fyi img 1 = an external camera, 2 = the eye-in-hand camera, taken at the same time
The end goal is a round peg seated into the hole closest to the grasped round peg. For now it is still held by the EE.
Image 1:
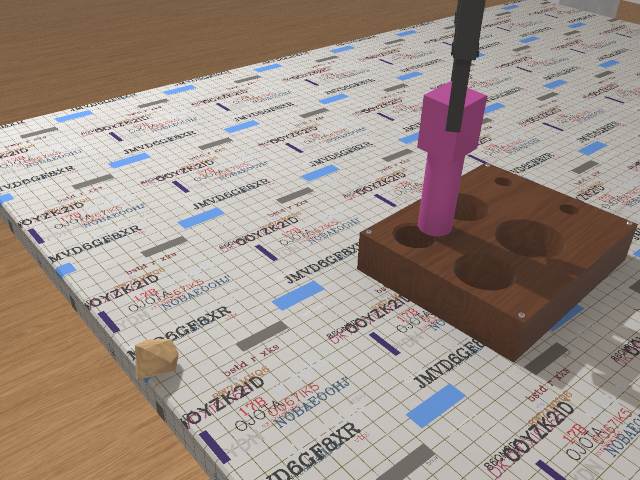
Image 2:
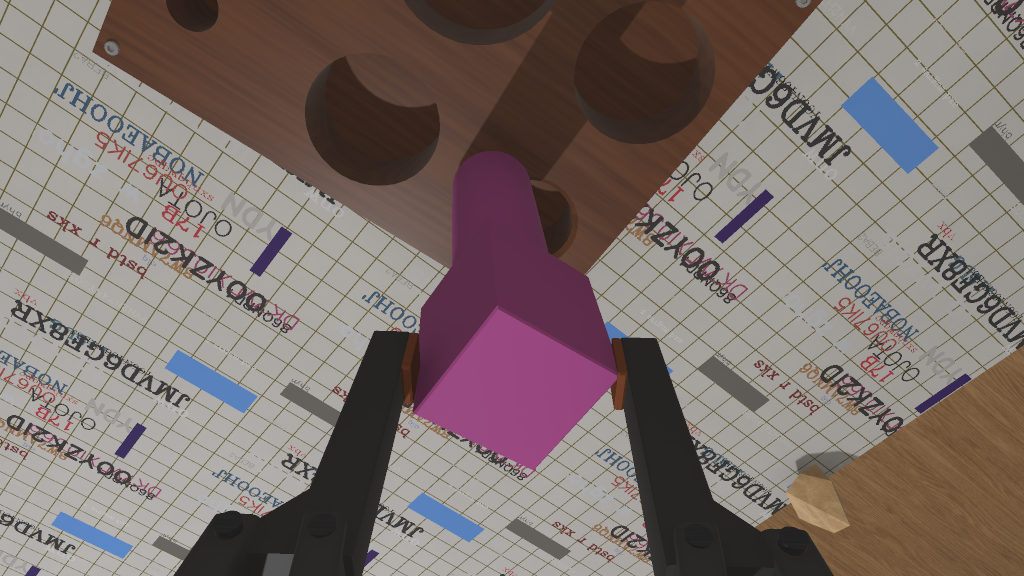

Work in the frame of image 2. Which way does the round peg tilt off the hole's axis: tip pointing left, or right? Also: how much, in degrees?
left, 5°
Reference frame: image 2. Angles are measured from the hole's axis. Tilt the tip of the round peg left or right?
Right
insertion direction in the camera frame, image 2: [0.02, -0.50, 0.87]
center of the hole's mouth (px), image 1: (415, 235)
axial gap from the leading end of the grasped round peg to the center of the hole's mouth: 3 mm
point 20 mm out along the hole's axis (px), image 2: (528, 247)
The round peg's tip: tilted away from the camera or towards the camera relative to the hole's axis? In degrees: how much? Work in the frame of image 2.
0°
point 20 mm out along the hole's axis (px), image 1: (417, 215)
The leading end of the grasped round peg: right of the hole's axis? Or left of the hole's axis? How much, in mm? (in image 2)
left, 14 mm
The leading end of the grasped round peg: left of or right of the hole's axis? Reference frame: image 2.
left
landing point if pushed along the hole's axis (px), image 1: (434, 228)
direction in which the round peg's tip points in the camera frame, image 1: [-0.01, 0.77, 0.63]
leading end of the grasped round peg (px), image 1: (434, 225)
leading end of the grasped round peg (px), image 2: (491, 188)
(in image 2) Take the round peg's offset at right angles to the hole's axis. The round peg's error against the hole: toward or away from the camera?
Toward
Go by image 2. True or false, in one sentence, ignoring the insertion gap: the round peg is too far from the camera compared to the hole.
False, it is not too far from the camera.
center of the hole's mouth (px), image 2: (528, 224)
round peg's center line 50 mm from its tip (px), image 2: (499, 248)
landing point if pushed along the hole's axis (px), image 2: (491, 185)
